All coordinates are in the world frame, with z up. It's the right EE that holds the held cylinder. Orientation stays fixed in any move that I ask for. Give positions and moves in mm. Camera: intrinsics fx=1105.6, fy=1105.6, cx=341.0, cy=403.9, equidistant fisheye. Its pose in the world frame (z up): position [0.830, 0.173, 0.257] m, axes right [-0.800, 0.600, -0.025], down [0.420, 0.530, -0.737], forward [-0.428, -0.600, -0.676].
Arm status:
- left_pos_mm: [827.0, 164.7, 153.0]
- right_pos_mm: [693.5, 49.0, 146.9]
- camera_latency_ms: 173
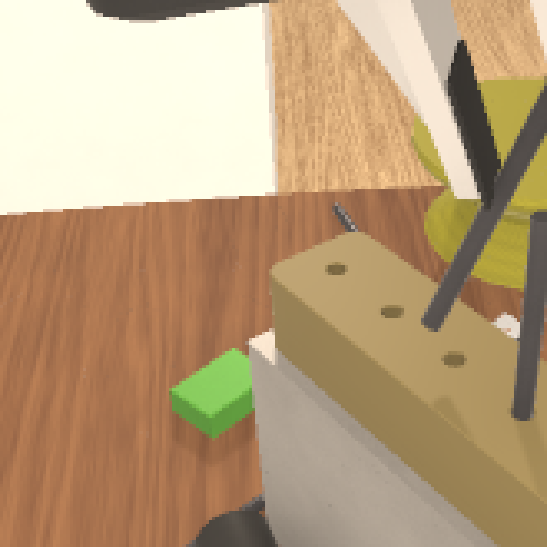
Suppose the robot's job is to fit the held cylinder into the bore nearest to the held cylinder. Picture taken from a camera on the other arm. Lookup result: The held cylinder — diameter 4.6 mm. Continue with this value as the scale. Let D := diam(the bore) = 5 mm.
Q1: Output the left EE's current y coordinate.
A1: 164.7 mm
